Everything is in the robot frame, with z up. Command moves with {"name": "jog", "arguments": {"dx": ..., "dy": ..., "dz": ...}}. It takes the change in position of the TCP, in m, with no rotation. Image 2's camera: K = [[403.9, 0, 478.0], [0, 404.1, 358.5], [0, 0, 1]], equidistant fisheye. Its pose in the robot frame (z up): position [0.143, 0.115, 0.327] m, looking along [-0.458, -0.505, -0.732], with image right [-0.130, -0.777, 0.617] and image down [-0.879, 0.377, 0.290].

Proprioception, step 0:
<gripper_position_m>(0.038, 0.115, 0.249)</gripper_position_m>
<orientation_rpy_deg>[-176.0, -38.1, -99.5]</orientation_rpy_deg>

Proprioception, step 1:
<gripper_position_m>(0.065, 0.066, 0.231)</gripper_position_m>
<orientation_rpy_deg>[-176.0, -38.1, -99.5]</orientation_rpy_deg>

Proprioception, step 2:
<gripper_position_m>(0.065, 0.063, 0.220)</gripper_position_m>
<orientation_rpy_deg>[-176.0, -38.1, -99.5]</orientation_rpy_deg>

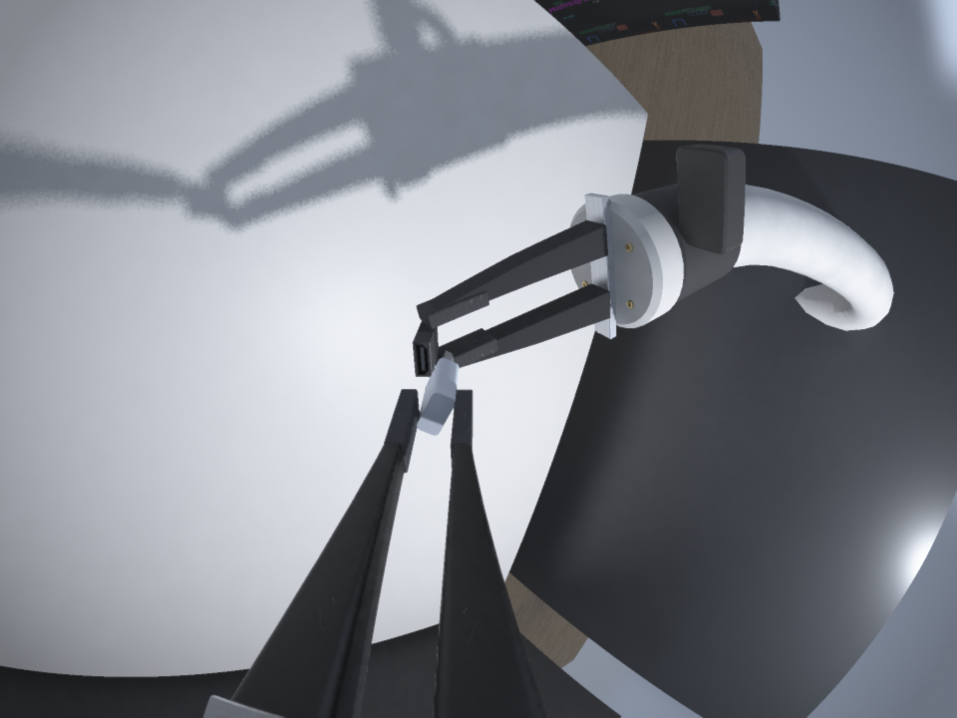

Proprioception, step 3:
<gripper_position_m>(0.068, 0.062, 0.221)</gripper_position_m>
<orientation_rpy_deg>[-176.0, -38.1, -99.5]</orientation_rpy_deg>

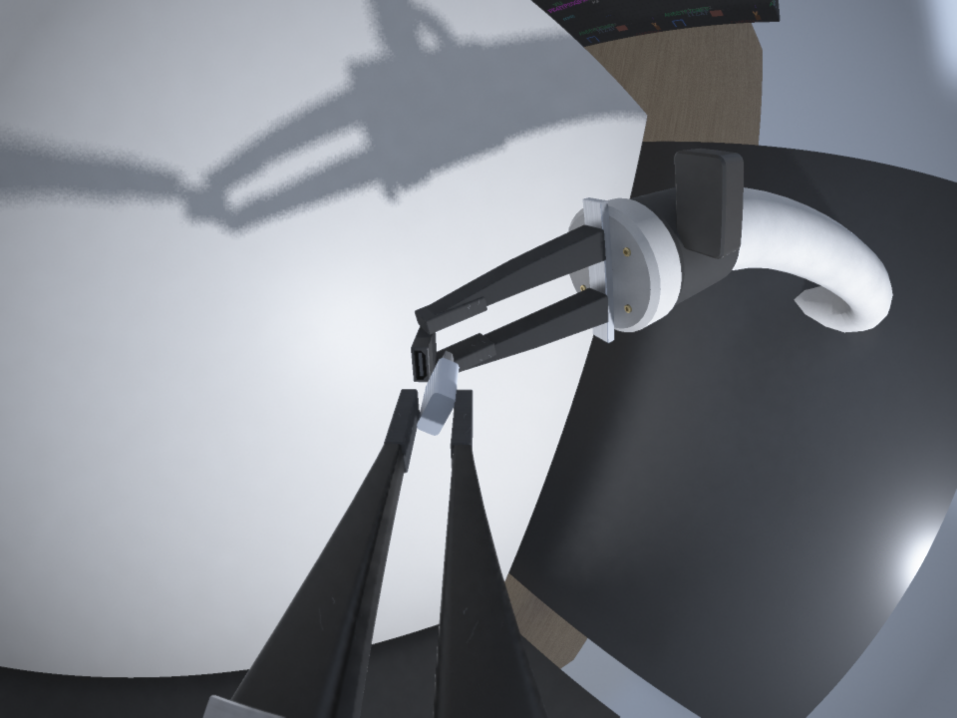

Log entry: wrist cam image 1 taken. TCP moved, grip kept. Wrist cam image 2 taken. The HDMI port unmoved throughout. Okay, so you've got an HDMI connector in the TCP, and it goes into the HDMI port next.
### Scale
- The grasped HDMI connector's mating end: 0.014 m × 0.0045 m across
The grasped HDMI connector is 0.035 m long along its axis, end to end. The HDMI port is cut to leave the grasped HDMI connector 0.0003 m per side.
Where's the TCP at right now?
(0.068, 0.062, 0.221)

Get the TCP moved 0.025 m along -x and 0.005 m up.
{"name": "jog", "arguments": {"dx": -0.025, "dy": 0.000, "dz": 0.005}}

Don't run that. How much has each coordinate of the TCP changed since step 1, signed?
(0.003, -0.004, -0.010)
